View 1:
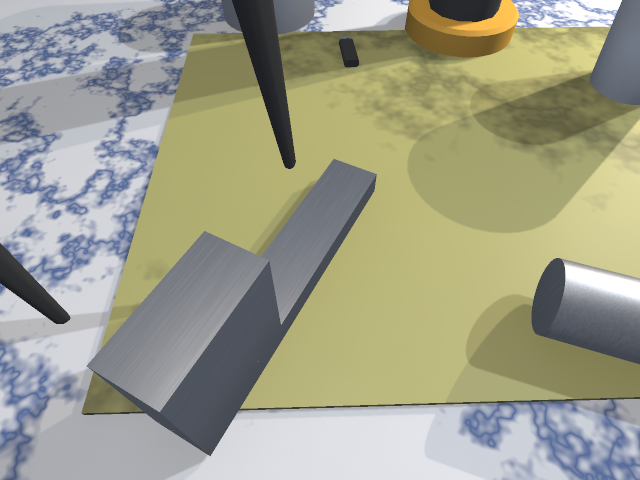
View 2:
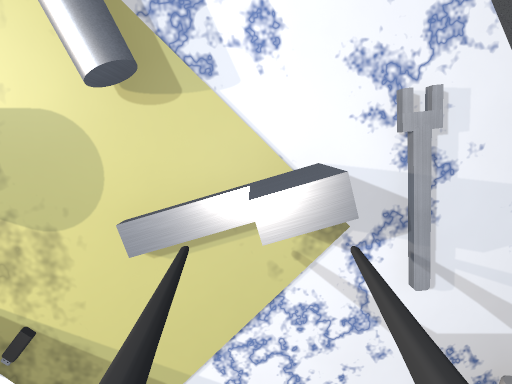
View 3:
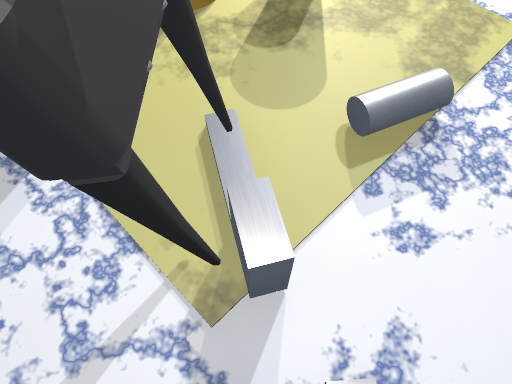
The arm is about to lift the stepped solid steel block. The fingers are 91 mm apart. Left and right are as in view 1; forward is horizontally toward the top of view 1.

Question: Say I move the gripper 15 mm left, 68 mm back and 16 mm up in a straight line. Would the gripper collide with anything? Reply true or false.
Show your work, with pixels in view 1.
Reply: Path of the gripper's tip: [192, 232] to [53, 425]
Height above the table: 67 mm to 83 mm
Nothing is in the way.
Answer: false
